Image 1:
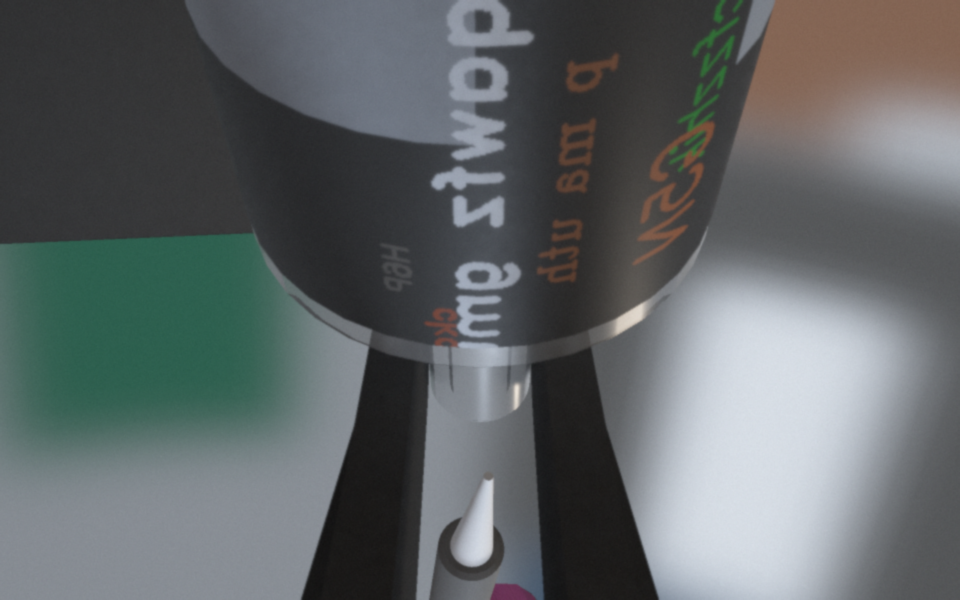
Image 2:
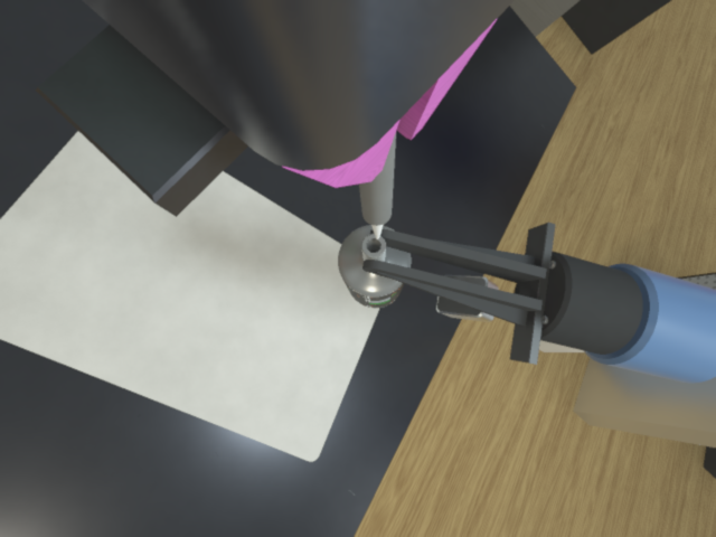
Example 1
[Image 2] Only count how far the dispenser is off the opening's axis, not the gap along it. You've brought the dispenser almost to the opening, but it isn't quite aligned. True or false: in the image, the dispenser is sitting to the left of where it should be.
False
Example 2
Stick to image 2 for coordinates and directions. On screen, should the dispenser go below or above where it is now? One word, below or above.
above
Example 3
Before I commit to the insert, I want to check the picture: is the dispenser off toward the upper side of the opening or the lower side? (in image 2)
It's off toward the lower side in the picture.
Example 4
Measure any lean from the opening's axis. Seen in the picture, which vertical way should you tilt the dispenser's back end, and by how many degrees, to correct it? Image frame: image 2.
Down, 6°
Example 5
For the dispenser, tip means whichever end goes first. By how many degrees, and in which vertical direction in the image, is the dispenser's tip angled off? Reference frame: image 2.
6° down
